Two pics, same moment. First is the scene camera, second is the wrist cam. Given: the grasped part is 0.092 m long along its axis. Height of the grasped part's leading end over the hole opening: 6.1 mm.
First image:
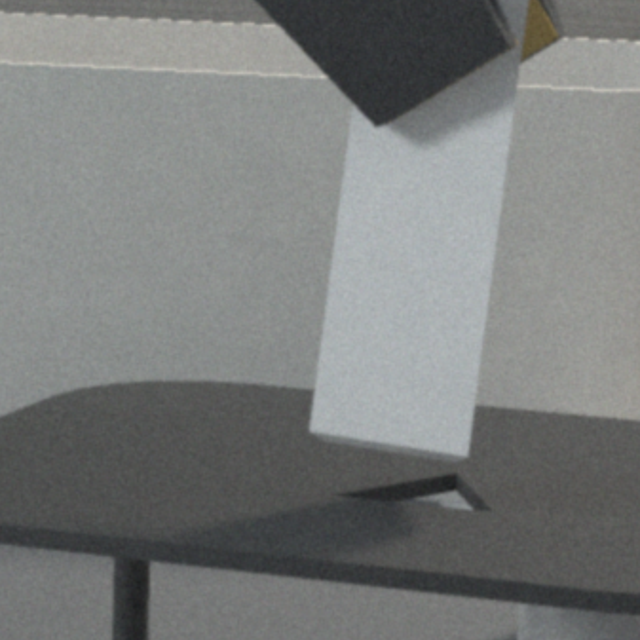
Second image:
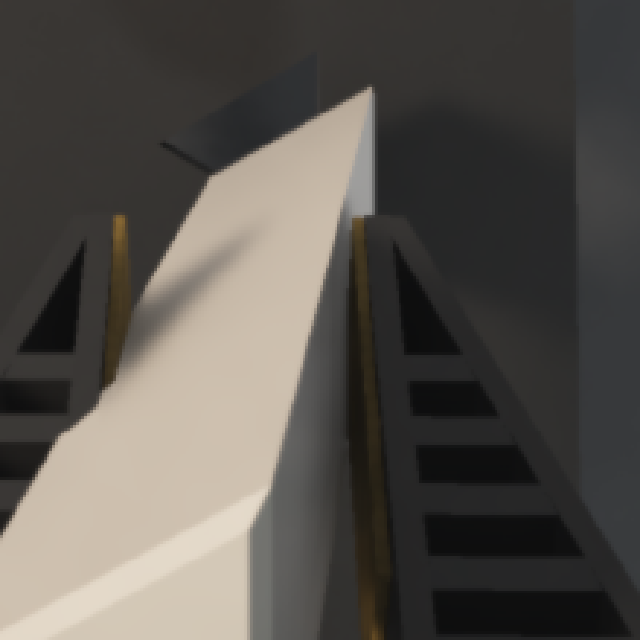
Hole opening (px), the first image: (427, 492)
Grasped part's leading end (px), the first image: (402, 448)
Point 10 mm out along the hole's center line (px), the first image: (431, 407)
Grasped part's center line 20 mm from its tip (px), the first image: (425, 272)
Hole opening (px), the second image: (264, 144)
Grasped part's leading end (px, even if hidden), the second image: (319, 179)
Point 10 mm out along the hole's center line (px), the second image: (266, 175)
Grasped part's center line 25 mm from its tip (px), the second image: (295, 254)
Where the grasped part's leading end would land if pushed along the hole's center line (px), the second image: (316, 160)
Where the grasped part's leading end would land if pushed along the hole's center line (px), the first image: (400, 501)

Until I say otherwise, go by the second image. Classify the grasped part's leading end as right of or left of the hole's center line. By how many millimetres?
5.1 mm right

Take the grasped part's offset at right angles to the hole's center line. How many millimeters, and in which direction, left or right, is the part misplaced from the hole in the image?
5.1 mm, right

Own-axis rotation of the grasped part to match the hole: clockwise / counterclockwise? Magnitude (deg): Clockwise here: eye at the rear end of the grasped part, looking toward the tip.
0.0°

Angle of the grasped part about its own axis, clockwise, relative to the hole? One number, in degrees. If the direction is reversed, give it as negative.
0.0

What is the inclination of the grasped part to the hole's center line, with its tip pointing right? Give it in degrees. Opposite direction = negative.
7.1

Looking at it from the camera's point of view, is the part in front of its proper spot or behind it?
behind

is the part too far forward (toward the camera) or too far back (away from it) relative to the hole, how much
too far back, 2.1 mm

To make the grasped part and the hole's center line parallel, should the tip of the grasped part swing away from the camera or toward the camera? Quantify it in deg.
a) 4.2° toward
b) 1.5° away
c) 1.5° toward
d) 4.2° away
a

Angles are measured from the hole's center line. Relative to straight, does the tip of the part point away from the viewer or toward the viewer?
away
